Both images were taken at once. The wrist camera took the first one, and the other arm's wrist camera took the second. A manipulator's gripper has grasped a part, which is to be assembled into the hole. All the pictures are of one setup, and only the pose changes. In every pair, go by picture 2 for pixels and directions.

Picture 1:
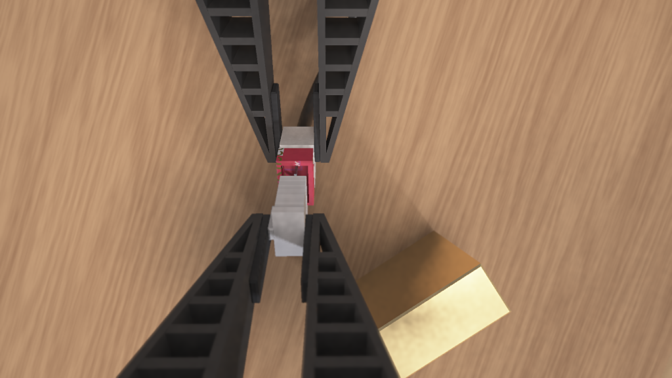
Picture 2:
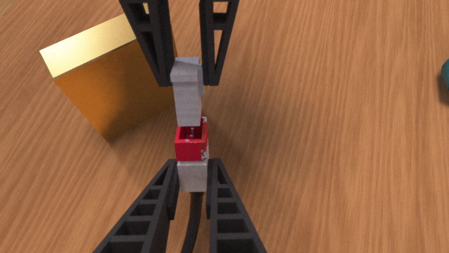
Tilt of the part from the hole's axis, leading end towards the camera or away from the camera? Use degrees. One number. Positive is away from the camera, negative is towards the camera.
0
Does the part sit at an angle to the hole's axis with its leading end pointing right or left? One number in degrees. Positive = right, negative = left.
0
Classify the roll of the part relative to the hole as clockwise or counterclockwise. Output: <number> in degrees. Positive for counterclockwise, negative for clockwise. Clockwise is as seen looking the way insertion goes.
0
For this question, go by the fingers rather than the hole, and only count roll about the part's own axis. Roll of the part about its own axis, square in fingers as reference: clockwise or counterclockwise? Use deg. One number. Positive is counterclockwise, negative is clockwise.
0
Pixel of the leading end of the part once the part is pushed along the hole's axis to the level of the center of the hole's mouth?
[191, 128]
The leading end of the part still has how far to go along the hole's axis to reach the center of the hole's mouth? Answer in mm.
4 mm

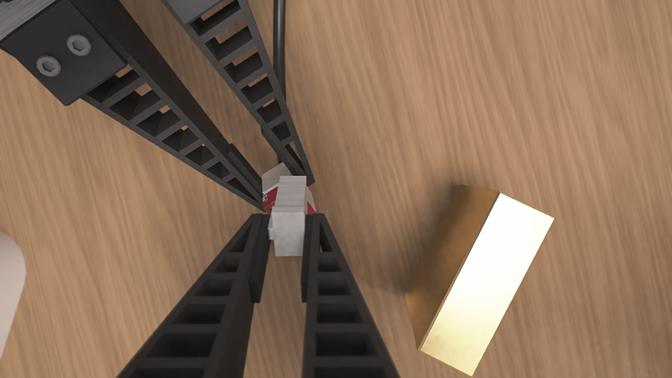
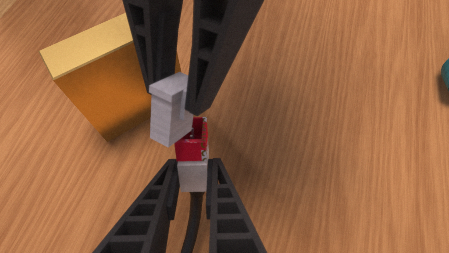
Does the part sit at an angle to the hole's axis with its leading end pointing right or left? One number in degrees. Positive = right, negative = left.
-10
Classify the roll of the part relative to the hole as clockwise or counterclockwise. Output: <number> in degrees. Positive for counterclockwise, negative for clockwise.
-30
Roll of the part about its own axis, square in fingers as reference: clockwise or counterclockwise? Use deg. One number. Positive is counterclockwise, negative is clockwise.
0
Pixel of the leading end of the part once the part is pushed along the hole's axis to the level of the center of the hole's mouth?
[172, 142]
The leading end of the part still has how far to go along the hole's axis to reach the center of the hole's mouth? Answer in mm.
3 mm

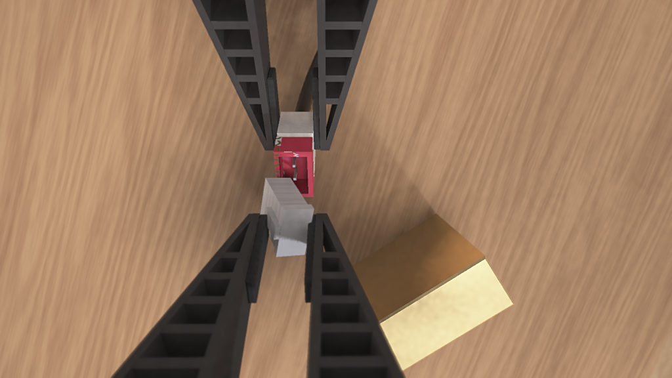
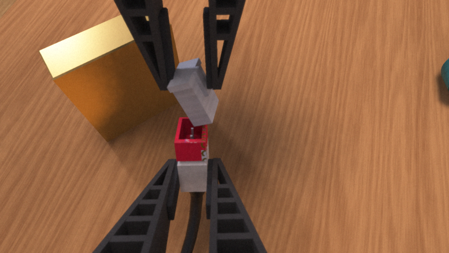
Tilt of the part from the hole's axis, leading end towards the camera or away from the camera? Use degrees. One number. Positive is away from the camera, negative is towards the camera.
5
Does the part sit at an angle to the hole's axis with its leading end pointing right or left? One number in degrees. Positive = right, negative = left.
22
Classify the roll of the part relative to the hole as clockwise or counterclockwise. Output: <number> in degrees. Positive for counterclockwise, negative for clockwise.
-13
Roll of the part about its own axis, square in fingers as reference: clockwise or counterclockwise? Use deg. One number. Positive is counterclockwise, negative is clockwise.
-12
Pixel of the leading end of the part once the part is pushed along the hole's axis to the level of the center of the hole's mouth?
[207, 119]
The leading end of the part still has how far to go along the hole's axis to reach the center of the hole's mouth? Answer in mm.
2 mm

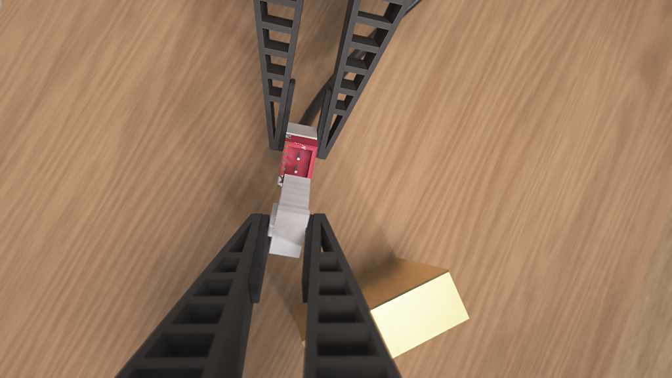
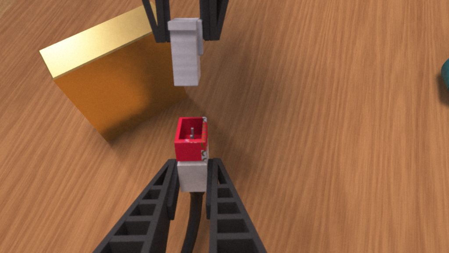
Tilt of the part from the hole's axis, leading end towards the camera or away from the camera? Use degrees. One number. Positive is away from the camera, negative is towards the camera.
-10
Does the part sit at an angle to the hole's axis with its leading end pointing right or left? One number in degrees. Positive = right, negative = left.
-2
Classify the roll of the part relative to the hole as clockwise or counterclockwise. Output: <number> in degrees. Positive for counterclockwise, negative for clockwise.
-1
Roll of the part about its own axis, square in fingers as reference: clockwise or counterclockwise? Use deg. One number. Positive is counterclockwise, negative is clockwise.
-13
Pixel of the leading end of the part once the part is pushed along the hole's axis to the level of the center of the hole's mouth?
[192, 125]
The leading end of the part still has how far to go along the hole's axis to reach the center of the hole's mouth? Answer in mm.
16 mm
